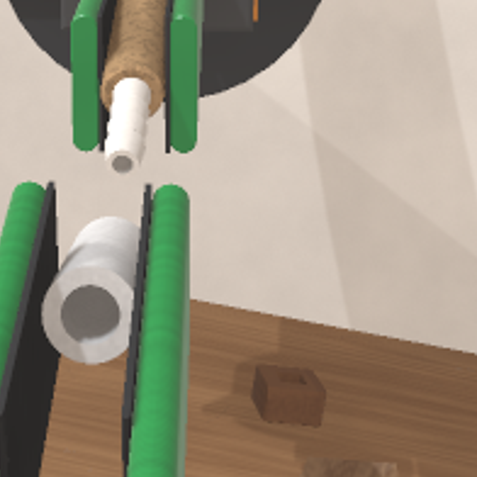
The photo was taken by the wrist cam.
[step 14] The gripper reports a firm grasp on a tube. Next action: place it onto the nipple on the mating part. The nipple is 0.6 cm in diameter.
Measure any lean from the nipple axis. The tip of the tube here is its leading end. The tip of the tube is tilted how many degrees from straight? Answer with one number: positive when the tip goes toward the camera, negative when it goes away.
-21.7°

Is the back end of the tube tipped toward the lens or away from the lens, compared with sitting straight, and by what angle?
Toward the lens, 21.7°

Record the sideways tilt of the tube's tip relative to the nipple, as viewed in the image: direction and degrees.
Right, 2.6°

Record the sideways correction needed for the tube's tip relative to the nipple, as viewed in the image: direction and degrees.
Left, 2.6°

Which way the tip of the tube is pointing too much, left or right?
It points too much to the right.

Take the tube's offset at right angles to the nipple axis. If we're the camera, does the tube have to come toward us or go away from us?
toward us

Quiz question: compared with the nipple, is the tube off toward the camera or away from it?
Away from it

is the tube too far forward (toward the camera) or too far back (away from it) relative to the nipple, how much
too far back, 4 mm
